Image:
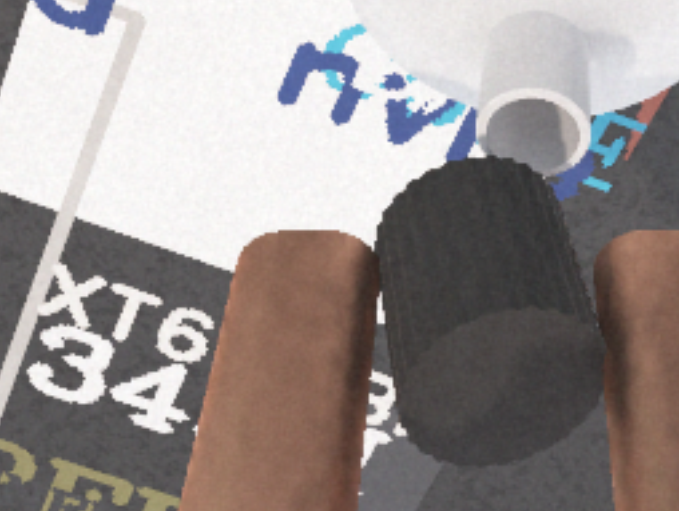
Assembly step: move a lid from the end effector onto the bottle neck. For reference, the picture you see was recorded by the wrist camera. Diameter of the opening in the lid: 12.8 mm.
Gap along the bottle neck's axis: 4.7 mm
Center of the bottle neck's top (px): (532, 135)
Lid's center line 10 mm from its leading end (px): (488, 317)
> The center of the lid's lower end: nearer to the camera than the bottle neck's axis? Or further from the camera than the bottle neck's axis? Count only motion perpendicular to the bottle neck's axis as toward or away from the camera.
Further
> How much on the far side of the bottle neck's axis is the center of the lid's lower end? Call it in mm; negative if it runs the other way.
8.3
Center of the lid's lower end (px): (468, 230)
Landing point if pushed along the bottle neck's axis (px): (472, 193)
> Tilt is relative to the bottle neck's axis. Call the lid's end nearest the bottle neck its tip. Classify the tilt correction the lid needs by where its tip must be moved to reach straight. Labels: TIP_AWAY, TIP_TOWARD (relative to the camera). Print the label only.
TIP_TOWARD
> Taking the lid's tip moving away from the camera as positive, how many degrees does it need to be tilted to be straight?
-2°
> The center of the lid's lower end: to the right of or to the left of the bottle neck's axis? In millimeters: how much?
5.7 mm left
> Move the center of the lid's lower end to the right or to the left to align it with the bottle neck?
Right
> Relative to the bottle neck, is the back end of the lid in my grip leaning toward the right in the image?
Yes
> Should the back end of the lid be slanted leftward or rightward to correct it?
It should be slanted leftward.
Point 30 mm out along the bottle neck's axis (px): (519, 429)
